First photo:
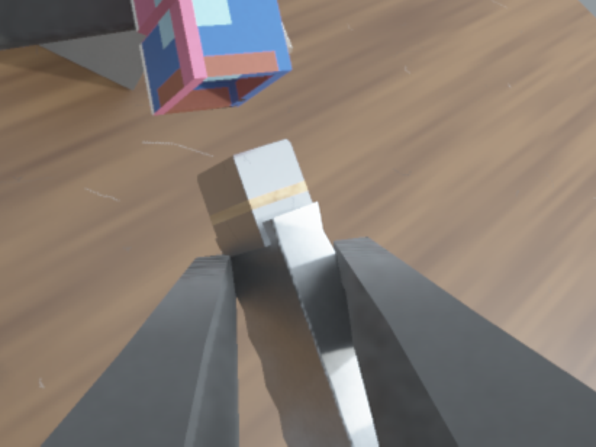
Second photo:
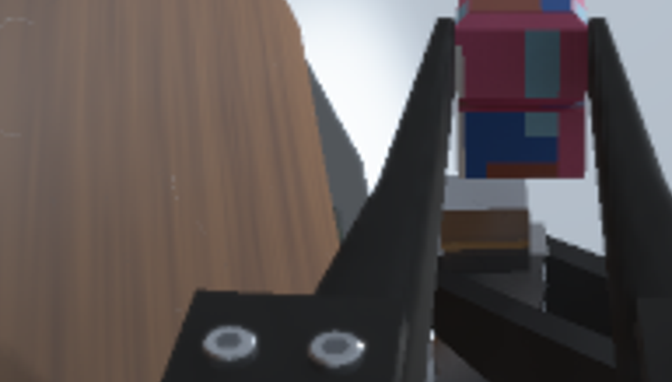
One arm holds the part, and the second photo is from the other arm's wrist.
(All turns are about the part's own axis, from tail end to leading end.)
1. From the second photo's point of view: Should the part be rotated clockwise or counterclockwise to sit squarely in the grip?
Clockwise
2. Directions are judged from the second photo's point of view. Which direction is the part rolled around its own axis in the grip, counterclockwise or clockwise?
Counterclockwise
